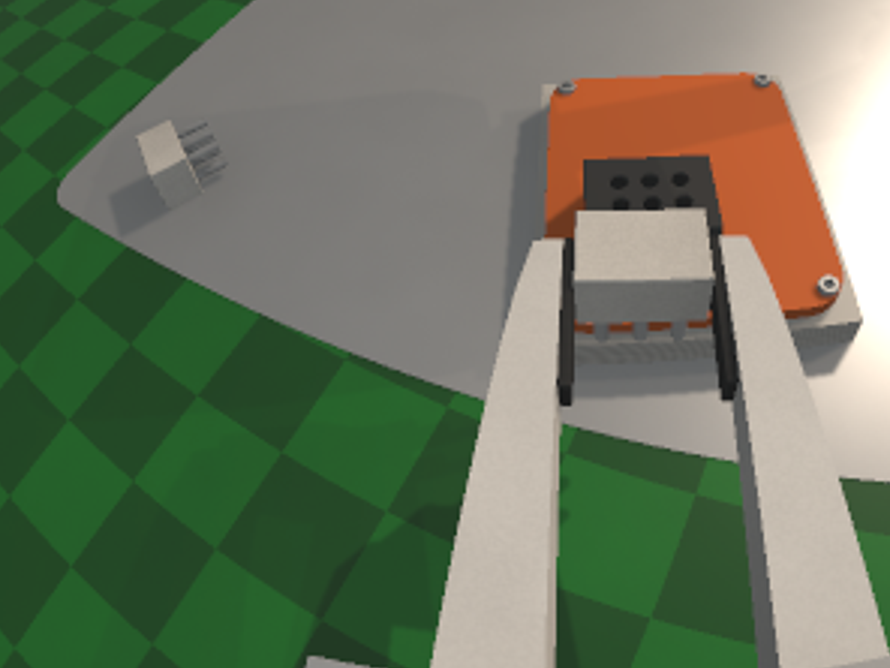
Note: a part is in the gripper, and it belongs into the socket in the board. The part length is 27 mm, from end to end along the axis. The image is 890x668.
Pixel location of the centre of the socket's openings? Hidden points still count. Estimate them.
(650, 191)
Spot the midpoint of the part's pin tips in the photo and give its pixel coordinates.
(639, 319)
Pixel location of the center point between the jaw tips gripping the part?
(641, 249)
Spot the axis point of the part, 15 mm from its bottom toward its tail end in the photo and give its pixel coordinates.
(640, 280)
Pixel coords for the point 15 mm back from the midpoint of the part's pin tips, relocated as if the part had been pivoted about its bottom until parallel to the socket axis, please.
(640, 280)
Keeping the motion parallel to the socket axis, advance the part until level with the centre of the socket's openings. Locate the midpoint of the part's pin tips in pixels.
(639, 328)
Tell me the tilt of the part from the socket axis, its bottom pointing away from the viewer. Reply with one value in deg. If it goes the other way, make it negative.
0.0
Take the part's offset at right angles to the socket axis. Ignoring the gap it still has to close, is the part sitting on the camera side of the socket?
Yes
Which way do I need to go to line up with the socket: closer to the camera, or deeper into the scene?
Deeper into the scene.
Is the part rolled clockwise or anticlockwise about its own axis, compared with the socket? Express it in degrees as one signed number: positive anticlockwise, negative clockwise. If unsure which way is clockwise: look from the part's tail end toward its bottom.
-2.0
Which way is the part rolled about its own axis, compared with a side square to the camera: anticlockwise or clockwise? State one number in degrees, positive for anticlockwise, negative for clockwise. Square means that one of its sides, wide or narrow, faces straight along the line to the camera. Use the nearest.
3.8
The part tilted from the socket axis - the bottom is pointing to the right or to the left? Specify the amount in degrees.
0.0°
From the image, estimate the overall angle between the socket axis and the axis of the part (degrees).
0.0°
